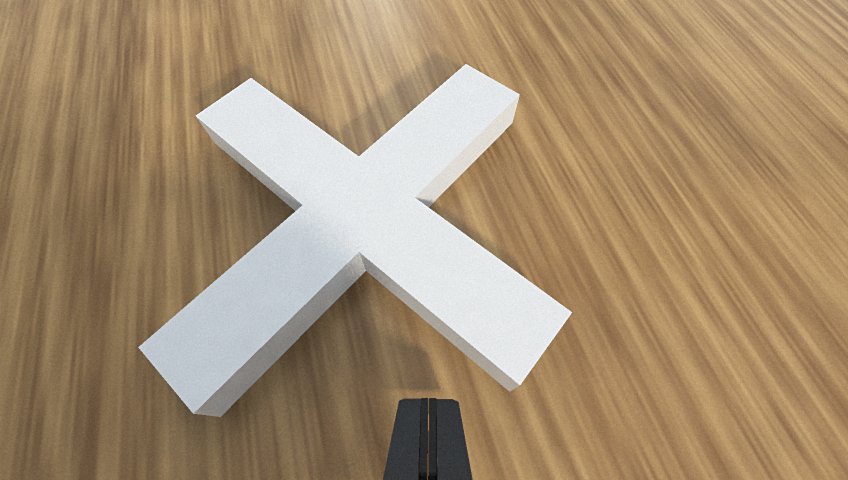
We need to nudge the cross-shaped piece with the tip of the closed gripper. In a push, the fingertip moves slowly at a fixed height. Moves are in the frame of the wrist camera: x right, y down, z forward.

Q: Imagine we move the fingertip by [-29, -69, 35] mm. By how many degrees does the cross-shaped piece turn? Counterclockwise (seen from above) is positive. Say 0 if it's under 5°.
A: 0

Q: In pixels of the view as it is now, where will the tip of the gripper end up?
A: [351, 185]

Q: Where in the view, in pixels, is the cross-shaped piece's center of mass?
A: [362, 213]
